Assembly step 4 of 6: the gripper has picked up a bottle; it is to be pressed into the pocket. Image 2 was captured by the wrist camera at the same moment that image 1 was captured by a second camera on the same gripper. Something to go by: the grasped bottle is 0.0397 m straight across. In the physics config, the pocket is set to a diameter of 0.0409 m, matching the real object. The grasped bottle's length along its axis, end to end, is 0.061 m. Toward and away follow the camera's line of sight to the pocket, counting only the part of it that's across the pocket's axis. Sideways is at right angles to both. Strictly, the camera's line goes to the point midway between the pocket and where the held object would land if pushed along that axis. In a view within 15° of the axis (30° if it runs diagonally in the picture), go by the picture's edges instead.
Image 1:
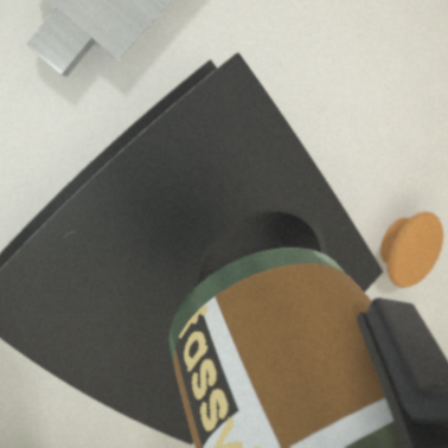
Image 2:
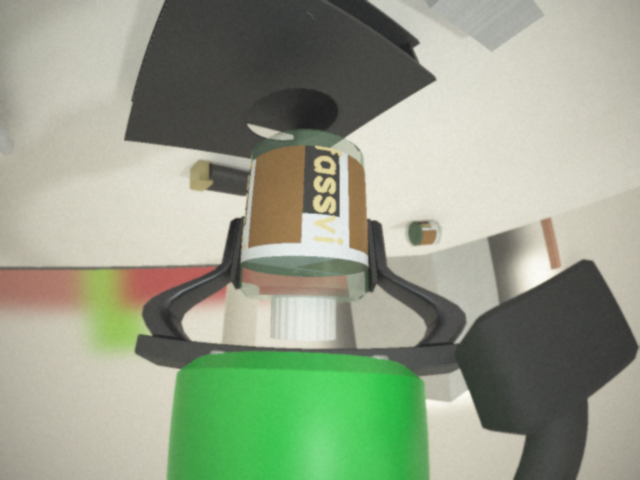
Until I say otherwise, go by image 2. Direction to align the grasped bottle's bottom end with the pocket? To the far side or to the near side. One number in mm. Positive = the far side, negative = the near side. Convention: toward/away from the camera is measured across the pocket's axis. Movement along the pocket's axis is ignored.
16
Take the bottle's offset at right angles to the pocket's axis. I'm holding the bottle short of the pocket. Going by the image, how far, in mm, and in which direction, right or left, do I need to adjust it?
4 mm, left
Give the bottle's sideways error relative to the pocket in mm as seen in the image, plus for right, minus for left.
+4 mm
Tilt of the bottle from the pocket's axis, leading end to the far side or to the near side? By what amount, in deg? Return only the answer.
far side, 3°
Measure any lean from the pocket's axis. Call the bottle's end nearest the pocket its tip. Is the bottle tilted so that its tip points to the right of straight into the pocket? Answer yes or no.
yes
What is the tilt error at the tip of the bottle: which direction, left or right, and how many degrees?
Right, 9°
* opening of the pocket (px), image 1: [266, 277]
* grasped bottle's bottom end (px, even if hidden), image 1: [261, 321]
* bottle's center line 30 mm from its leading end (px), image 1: [327, 437]
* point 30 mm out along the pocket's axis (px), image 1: [322, 333]
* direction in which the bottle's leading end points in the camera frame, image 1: [-0.30, -0.33, 0.89]
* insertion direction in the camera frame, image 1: [-0.38, -0.19, 0.90]
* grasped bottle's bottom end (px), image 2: [307, 157]
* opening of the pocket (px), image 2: [292, 120]
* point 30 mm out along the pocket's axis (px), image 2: [300, 181]
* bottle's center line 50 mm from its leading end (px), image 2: [303, 303]
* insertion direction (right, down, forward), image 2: [-0.14, -0.97, 0.20]
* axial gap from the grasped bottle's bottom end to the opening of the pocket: 28 mm
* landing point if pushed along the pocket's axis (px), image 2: [299, 96]
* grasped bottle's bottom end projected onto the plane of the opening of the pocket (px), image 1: [218, 265]
